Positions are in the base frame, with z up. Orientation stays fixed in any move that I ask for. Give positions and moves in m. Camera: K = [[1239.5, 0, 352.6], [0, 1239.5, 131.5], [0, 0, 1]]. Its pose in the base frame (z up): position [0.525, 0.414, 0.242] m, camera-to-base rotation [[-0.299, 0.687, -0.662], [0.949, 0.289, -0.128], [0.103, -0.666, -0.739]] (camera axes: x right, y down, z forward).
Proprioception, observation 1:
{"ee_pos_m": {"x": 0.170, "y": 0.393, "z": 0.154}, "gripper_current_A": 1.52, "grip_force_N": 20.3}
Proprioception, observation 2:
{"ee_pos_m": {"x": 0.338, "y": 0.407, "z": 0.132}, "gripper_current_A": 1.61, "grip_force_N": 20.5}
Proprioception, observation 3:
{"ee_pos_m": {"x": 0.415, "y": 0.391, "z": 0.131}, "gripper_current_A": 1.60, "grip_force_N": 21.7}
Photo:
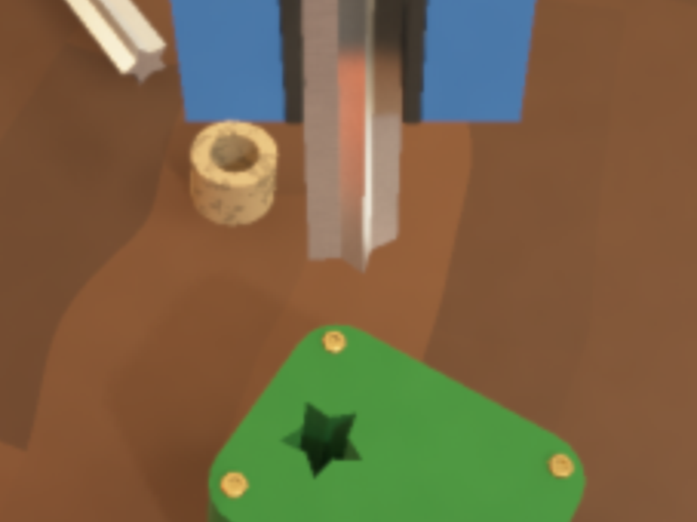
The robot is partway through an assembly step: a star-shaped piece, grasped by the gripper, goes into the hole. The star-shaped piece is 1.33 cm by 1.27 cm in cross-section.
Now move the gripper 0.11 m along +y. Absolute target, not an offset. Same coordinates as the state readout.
{"x": 0.415, "y": 0.501, "z": 0.131}
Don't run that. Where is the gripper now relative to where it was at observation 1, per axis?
{"x": 0.245, "y": -0.002, "z": -0.023}
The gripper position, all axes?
{"x": 0.415, "y": 0.391, "z": 0.131}
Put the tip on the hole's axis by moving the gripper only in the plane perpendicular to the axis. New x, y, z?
{"x": 0.418, "y": 0.393, "z": 0.131}
